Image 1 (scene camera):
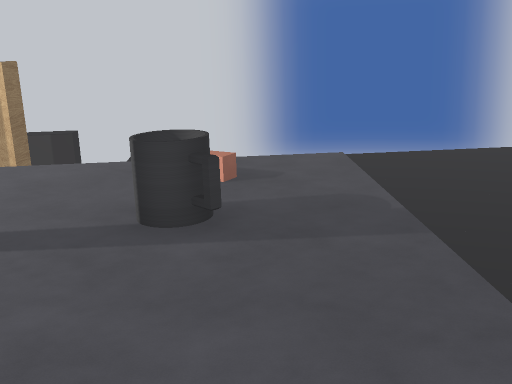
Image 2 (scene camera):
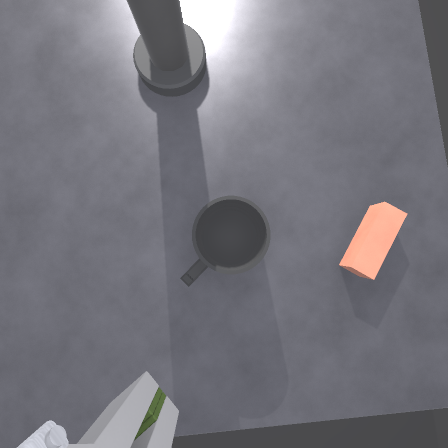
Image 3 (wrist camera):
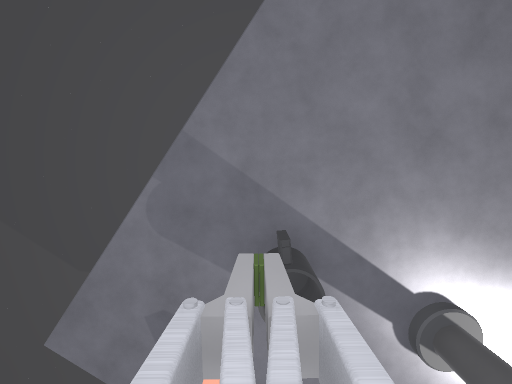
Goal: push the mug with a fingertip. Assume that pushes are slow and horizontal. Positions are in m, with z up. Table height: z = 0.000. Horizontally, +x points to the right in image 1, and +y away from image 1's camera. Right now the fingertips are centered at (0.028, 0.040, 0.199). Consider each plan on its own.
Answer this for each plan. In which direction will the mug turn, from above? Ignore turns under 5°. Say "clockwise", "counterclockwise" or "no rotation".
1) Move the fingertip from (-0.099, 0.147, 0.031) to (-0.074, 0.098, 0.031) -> counterclockwise
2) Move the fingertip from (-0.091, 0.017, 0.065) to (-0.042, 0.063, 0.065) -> counterclockwise
